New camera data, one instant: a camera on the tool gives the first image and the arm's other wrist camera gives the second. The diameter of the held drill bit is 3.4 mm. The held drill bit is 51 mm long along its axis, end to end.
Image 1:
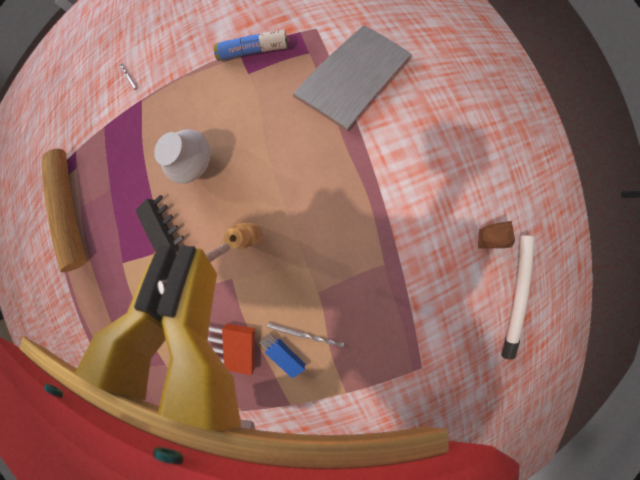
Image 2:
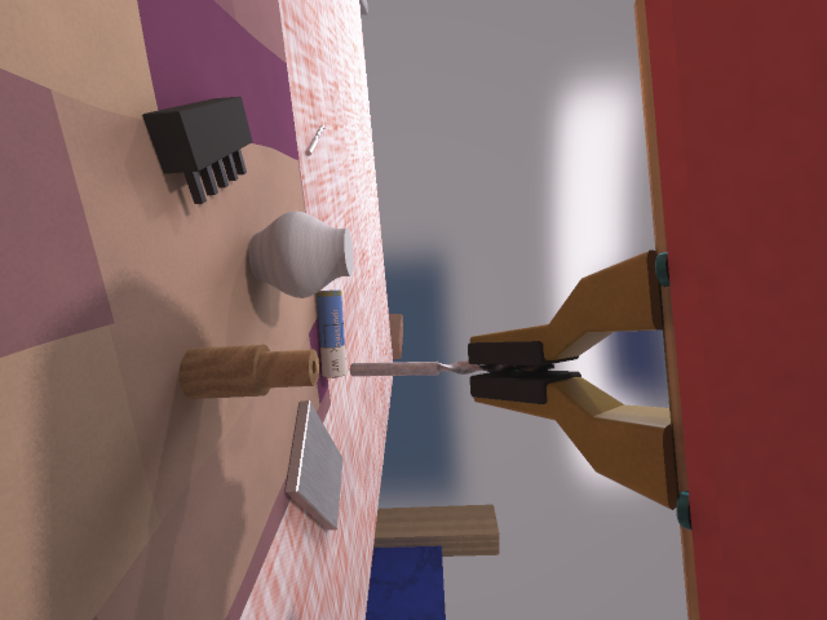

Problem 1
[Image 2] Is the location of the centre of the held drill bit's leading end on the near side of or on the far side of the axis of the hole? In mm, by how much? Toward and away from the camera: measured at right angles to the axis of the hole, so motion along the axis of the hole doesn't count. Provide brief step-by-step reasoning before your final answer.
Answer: Image 2: leading end at (351, 369), hole at (314, 367)
Image 1: leading end at (226, 247), hole at (232, 238)
Let g be the gap along the axis, d the offset away from image 2's camera, and s the offset downward in image 2
s ≈ 1.1 mm
In image 2 it looks 9.4 mm out along the axis: 0.96 g + 0.27 d = 9.4
In image 1 it looks 3.1 mm across the axis (down is positive): -0.95 d + 0.31 s = 3.1
Solving: g = 10.6 mm, d = -2.9 mm
So: 2.9 mm to the near side
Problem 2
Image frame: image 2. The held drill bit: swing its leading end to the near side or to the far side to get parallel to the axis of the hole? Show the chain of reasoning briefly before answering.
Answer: Leading end at (351, 369)
50 mm back along its center line: (549, 365)
If it were straight, that would be at (545, 360)
The difference has a component of 4.7 px to the near side
At about 1.09 px/mm, that's 4.7 / 1.09 = 4.3 mm
Its tail end leans asin(4.3 / 50) = 5° that way, so its leading end points to the far side
So: near side
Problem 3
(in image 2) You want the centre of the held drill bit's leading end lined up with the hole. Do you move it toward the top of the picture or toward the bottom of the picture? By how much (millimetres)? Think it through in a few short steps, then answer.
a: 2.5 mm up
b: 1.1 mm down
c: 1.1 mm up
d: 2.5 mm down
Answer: Leading end at (351, 369), hole at (314, 367)
Gap along the axis ≈ 10.6 mm
Pushed straight in, it lands at (311, 371)
Its miss has a component of 4.2 px toward the bottom of the picture
Scale that way ≈ 3.81 px/mm
Offset = 4.2 / 3.81 = 1.1 mm
So: c
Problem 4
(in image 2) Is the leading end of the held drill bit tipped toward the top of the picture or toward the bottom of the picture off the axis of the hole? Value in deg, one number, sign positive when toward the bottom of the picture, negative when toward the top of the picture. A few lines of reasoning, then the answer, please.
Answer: Leading end at (351, 369)
50 mm back along its center line: (549, 365)
If it were straight, that would be at (545, 360)
The difference has a component of 5.5 px toward the bottom of the picture
At about 4.04 px/mm, that's 5.5 / 4.04 = 1.4 mm
Its tail end leans asin(1.4 / 50) = 2° that way, so its leading end points toward the top of the picture
So: -2
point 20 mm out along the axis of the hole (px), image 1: (216, 242)
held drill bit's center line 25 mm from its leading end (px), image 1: (202, 261)
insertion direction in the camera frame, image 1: [0.00, -0.08, 1.00]
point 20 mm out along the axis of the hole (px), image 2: (388, 363)
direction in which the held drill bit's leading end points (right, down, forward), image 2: [-0.99, 0.04, 0.13]
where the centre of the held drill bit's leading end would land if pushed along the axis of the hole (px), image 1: (234, 244)
